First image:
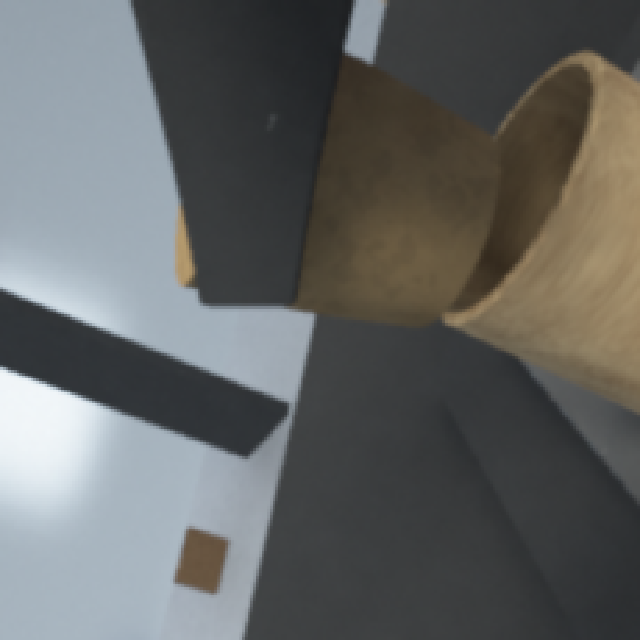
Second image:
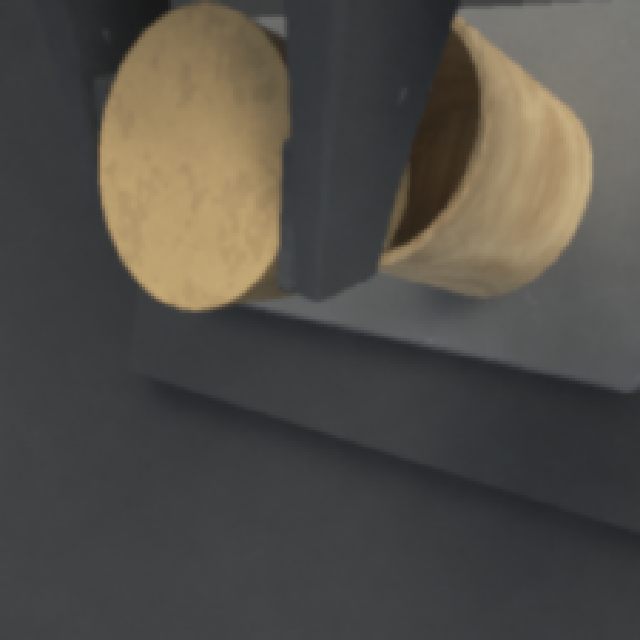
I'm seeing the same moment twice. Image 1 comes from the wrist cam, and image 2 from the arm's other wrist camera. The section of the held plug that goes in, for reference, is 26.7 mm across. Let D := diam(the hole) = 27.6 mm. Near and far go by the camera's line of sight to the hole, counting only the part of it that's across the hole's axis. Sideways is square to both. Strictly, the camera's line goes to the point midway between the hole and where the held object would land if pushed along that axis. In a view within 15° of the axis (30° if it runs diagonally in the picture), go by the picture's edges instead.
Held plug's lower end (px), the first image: [443, 234]
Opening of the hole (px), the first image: [505, 197]
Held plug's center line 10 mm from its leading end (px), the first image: [376, 211]
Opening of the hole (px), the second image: [384, 142]
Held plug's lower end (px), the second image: [332, 192]
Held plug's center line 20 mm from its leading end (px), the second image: [254, 179]
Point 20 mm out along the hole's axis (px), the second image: [298, 99]
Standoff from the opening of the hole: 3 mm
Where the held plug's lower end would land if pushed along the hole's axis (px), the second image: [344, 197]
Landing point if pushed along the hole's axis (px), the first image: [464, 244]

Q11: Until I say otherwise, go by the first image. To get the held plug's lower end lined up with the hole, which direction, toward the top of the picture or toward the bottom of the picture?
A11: Up

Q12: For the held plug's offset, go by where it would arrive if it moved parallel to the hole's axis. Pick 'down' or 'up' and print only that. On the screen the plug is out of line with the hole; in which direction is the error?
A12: down

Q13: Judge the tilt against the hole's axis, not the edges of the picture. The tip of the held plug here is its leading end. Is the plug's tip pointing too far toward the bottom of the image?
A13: No

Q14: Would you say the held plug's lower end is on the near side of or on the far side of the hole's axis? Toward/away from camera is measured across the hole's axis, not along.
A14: Far side

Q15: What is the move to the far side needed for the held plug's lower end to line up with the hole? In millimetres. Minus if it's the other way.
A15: -5

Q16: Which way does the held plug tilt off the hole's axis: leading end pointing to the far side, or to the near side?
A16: Far side

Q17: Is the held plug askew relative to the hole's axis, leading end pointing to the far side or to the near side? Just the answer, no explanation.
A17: Far side

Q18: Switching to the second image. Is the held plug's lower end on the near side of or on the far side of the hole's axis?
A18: Far side

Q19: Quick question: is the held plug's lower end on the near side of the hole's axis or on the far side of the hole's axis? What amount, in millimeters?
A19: 3 mm to the far side

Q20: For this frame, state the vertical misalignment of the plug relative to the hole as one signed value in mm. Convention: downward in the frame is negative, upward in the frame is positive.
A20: -8 mm
